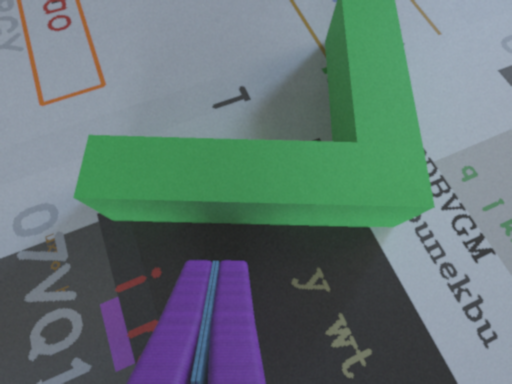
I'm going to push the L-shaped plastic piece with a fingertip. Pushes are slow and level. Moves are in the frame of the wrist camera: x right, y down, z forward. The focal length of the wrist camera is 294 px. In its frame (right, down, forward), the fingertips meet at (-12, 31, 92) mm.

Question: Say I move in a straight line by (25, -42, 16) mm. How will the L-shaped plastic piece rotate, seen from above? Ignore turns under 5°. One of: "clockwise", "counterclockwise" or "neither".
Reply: neither

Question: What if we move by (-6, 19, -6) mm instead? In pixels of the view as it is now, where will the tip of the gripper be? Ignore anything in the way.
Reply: (193, 363)
